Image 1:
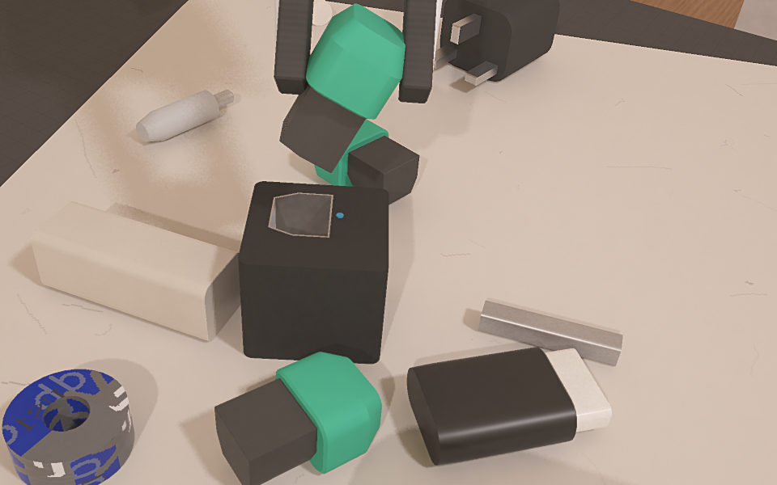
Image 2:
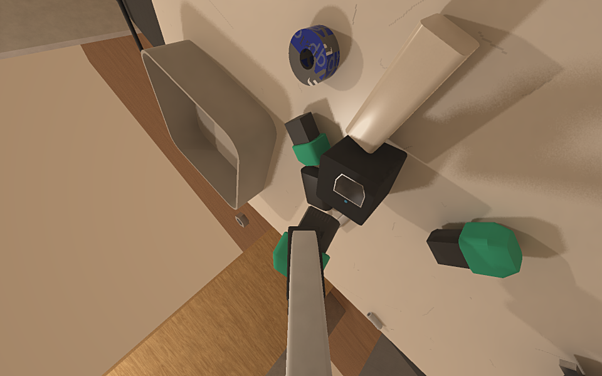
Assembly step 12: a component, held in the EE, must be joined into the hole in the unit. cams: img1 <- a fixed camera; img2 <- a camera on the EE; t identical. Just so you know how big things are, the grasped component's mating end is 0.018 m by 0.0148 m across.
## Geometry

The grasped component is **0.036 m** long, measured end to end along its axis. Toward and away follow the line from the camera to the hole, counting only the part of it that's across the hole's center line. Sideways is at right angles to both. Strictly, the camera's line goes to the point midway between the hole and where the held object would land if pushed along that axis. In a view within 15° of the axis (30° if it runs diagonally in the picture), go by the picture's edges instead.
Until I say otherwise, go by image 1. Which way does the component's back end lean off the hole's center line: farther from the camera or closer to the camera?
farther
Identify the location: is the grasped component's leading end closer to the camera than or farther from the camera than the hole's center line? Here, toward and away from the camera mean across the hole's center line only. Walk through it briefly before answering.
Image 1: leading end at [306, 145], hole at [301, 213]
Image 2: leading end at [323, 213], hole at [349, 189]
Let g be the gap along the axis, d the offset away from image 1's camera, and s the offset to the right in image 1
s ≈ 1.2 mm
In image 1 it looks 17.5 mm out along the axis: 0.8 g + 0.6 d = 17.5
In image 2 it looks -0.3 mm across the axis (down is positive): 0.92 d + 0.4 s = -0.3
Solving: g = 22.5 mm, d = -0.8 mm
Answer: closer
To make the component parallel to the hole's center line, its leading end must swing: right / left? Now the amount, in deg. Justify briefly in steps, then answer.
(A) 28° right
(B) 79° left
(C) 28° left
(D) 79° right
Leading end at [306, 145]
30 mm back along its center line: [366, 45]
If it were straight, that would be at [307, 34]
The difference has a component of 59.9 px right
At about 4.25 px/mm, that's 59.9 / 4.25 = 14.1 mm
Its back end leans asin(14.1 / 30) = 28° that way, so its leading end points left
Answer: A
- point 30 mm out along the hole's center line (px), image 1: [301, 117]
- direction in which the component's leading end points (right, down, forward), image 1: [-0.52, 0.74, 0.41]
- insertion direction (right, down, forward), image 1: [-0.08, 0.78, 0.63]
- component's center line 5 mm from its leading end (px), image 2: [319, 222]
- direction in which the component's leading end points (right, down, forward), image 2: [0.49, -0.86, 0.15]
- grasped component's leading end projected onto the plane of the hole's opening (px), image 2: [347, 190]
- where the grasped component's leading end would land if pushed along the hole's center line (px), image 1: [305, 215]
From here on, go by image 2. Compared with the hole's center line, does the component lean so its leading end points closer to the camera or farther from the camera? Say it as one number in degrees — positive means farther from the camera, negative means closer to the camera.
-24
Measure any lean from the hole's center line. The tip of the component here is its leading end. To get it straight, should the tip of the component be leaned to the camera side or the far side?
Lean it 24° to the far side.
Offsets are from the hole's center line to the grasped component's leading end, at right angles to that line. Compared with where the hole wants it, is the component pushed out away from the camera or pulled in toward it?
Pushed out
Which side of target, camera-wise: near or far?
Far.
